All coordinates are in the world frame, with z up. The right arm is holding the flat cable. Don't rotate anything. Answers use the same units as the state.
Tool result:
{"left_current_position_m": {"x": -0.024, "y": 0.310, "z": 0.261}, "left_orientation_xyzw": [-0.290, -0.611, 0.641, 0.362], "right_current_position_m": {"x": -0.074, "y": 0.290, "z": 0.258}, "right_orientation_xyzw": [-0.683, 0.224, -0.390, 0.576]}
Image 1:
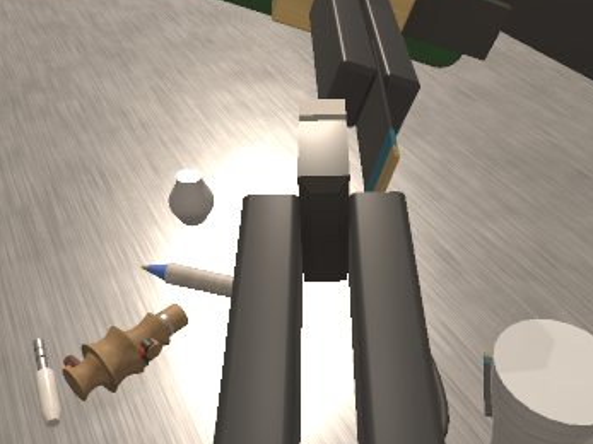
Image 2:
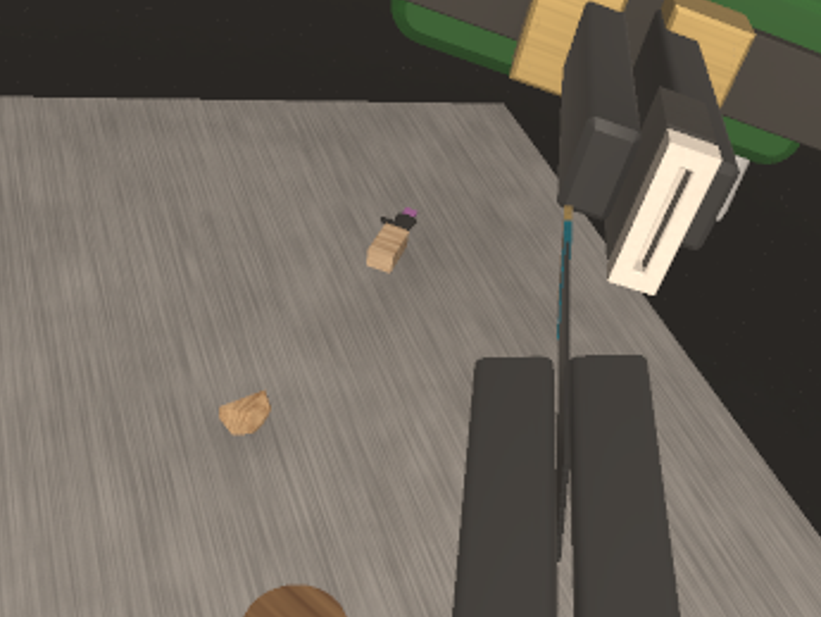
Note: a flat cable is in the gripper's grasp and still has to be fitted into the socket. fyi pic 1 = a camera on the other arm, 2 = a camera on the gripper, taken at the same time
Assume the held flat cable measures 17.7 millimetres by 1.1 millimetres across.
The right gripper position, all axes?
{"x": -0.074, "y": 0.290, "z": 0.258}
